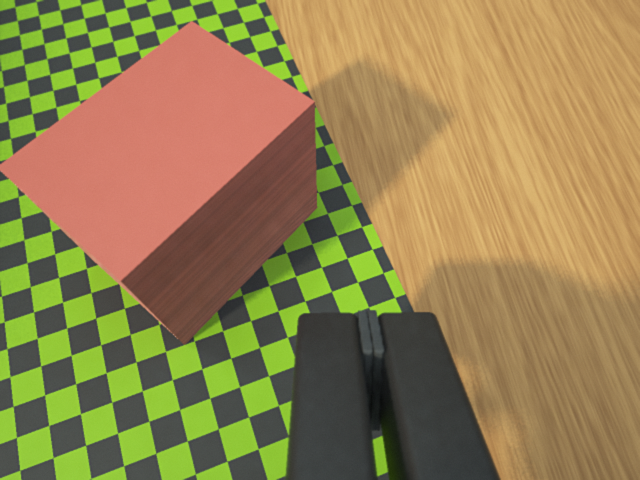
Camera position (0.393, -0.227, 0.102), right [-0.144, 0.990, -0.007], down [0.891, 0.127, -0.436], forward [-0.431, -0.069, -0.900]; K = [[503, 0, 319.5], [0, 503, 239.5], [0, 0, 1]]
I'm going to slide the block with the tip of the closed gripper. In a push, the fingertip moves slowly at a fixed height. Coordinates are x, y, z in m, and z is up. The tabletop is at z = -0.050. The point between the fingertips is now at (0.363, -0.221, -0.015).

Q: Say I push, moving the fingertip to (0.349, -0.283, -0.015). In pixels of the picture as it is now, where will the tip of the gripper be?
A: (130, 260)

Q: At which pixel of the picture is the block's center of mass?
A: (188, 191)

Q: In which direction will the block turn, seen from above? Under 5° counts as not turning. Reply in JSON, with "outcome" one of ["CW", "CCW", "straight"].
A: {"outcome": "CW"}

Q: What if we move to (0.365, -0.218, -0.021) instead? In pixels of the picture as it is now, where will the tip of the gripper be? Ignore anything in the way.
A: (375, 363)
